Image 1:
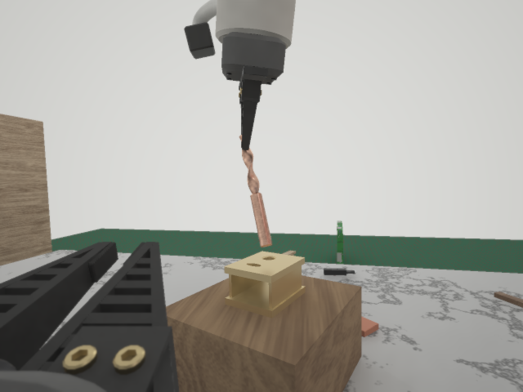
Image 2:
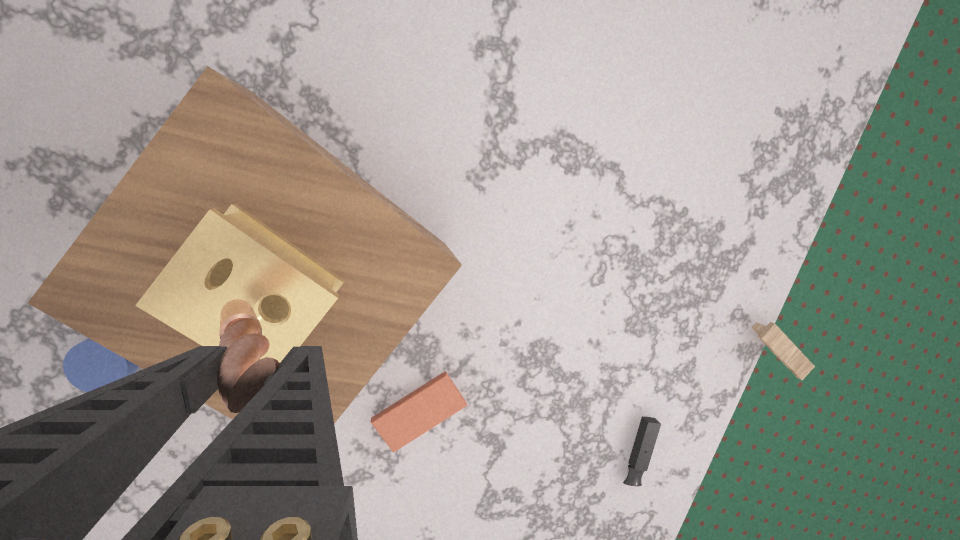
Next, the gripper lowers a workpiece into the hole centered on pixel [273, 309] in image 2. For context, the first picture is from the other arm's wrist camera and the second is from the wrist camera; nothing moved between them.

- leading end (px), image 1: [266, 246]
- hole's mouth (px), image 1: [268, 257]
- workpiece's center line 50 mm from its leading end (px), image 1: [255, 195]
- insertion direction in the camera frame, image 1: [0.02, 1.00, 0.06]
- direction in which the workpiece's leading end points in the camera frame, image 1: [0.20, 0.95, -0.22]
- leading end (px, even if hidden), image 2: [237, 313]
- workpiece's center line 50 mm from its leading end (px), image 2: [241, 332]
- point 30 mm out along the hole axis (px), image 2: [254, 333]
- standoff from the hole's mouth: 14 mm
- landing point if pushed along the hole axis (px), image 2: [247, 303]
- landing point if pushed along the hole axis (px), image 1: [266, 261]

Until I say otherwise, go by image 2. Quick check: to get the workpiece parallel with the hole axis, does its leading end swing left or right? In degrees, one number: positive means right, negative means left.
17

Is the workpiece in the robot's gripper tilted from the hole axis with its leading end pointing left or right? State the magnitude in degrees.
left, 17°

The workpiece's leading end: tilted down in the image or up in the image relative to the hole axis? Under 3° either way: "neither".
down

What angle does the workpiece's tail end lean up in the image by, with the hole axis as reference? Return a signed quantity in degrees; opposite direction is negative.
9

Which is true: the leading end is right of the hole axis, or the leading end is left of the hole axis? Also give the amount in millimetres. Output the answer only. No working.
left, 10 mm

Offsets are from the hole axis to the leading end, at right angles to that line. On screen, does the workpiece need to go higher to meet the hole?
No

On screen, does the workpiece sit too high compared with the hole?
Yes

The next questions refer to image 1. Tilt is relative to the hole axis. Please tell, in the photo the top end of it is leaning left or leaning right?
left

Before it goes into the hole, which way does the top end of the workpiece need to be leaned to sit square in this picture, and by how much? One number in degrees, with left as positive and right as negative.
-11°
